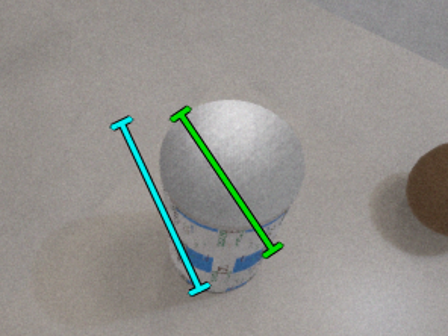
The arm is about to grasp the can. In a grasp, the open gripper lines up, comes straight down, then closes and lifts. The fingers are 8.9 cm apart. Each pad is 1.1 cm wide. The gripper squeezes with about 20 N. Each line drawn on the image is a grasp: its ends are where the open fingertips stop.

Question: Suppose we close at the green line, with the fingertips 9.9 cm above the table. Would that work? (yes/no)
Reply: yes
